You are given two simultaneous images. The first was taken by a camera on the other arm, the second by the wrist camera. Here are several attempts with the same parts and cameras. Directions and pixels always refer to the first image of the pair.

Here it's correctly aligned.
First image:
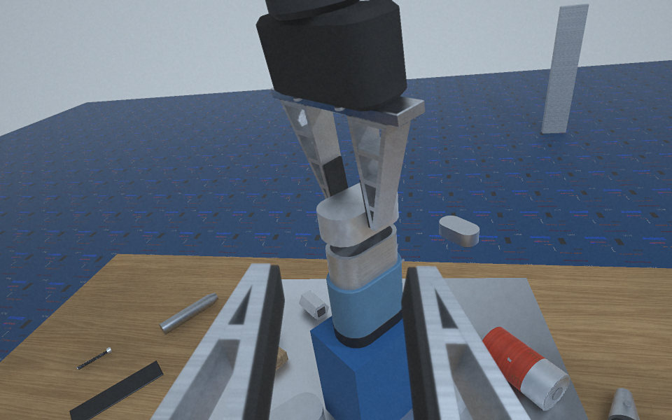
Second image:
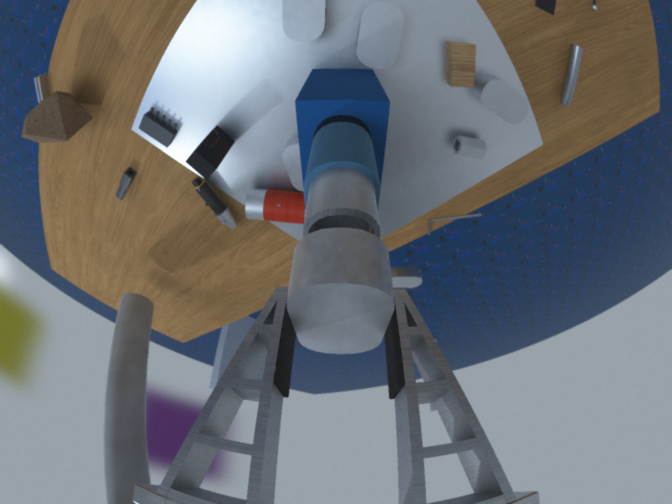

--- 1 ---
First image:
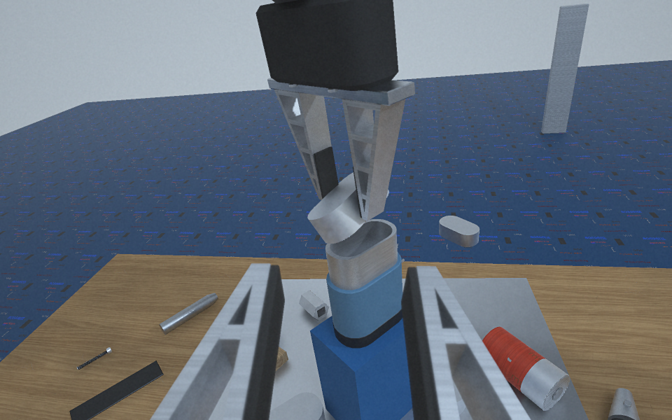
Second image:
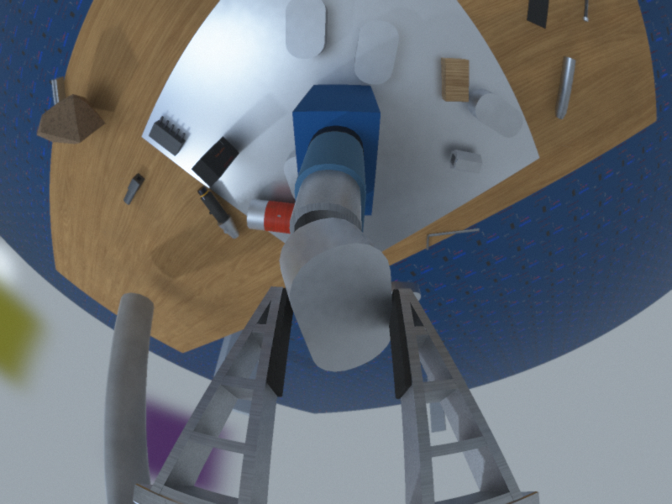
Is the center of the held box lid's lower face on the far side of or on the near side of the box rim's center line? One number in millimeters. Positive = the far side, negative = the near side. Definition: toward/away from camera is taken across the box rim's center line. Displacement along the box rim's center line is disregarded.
2.6

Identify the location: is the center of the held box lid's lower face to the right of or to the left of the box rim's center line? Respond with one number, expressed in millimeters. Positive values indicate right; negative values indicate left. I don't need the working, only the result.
-1.3

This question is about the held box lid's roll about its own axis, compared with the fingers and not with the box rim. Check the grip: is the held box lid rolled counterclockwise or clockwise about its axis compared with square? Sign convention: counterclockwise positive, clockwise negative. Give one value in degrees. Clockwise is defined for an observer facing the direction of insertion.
10.3

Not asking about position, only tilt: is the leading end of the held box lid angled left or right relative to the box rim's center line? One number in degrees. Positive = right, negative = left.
26.4

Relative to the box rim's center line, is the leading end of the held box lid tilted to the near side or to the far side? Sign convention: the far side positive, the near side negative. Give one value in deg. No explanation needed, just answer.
-7.7

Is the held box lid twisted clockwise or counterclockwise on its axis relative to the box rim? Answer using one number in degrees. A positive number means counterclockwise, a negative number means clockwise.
7.6

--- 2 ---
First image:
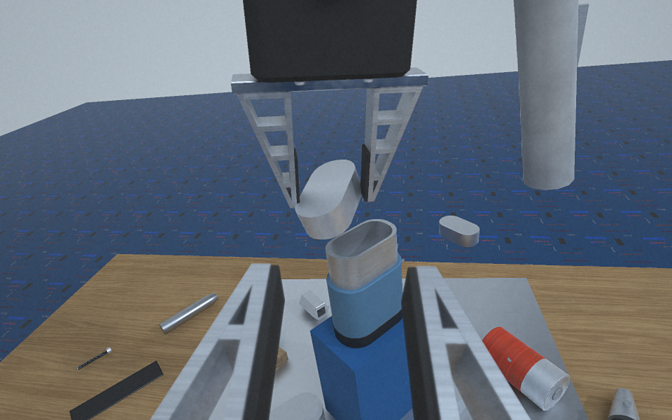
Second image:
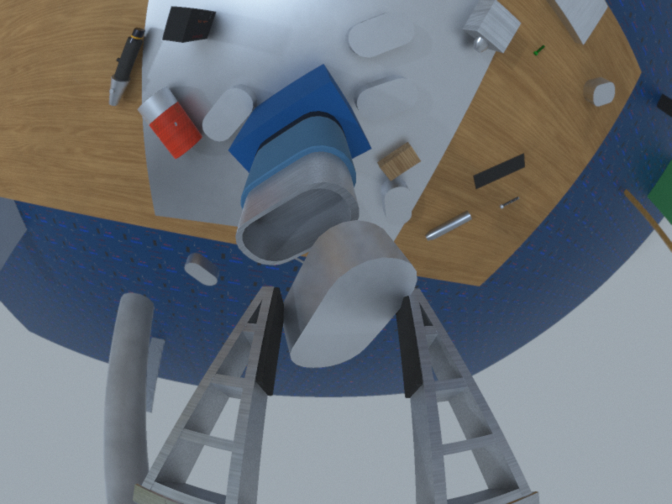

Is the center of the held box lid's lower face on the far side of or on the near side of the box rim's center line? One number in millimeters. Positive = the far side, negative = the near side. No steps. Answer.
9.6

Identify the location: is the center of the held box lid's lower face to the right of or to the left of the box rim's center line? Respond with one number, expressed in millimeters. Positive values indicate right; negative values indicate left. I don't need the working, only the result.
-14.2

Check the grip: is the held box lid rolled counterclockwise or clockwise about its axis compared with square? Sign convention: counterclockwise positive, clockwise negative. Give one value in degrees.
-28.3

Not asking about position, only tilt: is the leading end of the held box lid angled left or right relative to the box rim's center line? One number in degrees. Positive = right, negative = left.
12.5

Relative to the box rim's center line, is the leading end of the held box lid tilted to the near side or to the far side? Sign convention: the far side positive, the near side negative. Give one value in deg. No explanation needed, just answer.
9.0

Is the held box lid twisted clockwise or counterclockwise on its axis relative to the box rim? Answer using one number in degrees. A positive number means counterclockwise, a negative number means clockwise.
30.2

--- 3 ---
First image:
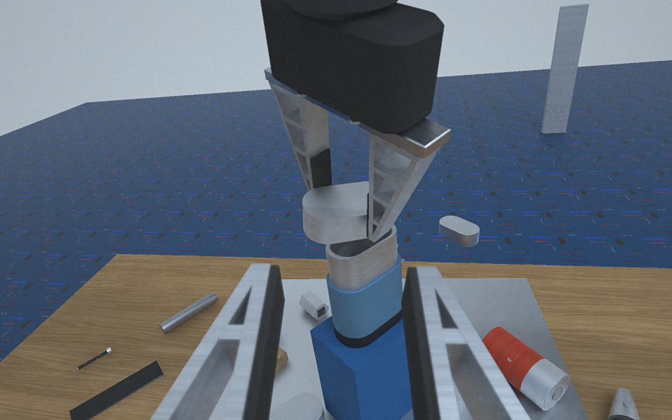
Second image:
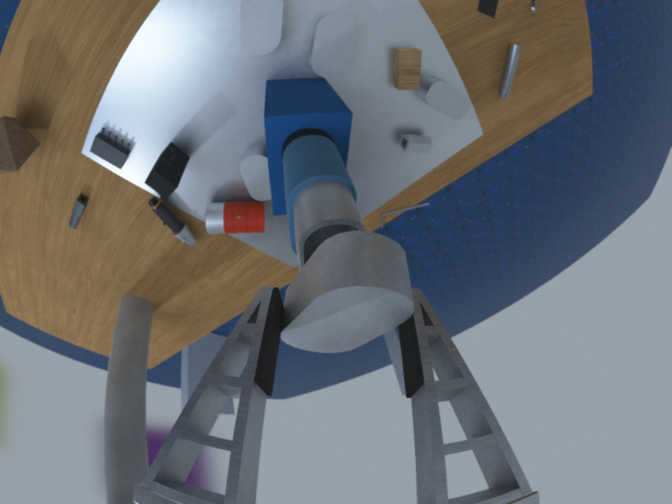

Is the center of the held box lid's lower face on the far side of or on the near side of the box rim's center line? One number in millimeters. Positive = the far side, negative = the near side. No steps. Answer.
-6.8

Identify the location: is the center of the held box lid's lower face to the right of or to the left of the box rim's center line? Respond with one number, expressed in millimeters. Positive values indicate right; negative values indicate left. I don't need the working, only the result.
-7.4

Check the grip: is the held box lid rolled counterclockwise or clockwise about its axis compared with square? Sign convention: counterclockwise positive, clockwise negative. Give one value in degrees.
-29.1

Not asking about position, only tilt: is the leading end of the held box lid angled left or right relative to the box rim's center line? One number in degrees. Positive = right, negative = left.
-8.5

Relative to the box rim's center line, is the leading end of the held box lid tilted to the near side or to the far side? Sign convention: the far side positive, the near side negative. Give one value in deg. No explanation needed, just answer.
10.3

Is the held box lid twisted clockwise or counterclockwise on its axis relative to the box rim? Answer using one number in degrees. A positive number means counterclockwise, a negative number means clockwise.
-24.5

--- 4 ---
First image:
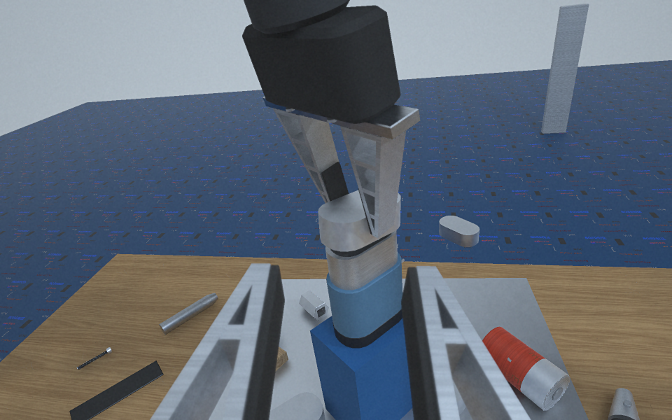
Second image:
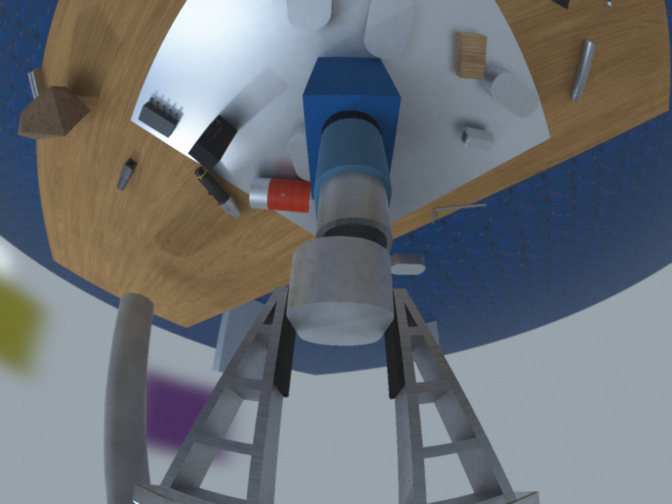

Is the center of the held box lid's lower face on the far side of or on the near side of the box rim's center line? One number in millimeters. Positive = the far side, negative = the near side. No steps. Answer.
-5.2

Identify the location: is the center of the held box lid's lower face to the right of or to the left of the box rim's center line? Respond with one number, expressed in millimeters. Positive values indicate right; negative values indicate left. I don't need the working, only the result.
0.1

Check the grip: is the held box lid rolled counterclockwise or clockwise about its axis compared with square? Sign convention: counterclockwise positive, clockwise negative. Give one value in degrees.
0.0

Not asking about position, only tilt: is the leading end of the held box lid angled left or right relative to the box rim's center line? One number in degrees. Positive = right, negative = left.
-3.6

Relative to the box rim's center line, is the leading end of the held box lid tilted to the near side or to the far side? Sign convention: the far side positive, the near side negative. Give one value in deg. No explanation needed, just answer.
-2.6

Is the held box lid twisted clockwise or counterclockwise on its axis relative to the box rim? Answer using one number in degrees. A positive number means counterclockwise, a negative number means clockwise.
0.0
